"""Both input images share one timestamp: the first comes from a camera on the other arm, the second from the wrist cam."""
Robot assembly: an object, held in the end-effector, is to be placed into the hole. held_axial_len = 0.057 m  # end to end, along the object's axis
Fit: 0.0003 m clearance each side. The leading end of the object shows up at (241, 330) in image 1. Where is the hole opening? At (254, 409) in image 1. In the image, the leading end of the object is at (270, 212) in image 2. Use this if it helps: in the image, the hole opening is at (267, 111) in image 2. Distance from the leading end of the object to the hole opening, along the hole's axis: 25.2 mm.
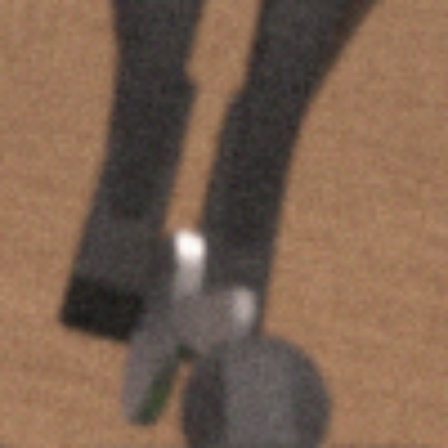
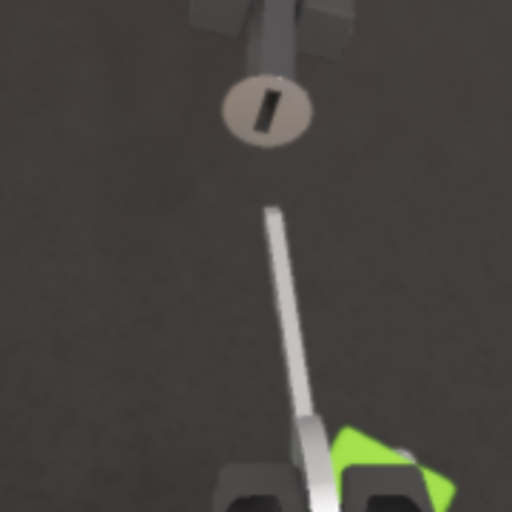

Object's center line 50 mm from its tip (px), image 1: (152, 327)
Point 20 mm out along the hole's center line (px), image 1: (251, 351)
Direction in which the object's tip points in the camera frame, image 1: [0.22, -0.24, -0.95]
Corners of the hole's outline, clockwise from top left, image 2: (266, 88), (282, 91), (267, 134), (252, 130)
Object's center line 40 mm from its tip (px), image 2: (311, 482)
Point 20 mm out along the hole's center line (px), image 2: (263, 191)
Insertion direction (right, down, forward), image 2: [-0.02, -0.57, 0.82]
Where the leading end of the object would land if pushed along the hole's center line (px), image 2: (274, 108)
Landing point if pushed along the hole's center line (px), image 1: (244, 400)
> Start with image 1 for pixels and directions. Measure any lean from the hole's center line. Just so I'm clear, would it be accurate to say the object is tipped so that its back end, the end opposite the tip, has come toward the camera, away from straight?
No
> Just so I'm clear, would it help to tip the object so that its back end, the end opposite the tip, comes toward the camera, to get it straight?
Yes
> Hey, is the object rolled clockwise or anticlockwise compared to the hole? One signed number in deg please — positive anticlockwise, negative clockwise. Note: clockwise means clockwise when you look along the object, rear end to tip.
+15.4
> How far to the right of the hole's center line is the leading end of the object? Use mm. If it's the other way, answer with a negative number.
-0.9
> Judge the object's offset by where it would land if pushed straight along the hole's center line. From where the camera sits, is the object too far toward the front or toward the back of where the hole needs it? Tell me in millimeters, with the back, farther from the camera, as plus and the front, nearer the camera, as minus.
-0.9 mm
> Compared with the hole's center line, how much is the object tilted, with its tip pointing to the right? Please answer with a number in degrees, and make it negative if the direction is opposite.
+13.5
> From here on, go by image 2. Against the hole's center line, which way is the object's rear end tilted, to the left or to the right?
Right
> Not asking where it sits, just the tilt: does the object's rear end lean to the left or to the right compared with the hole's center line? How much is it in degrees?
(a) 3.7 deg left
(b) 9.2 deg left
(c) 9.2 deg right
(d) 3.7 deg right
c
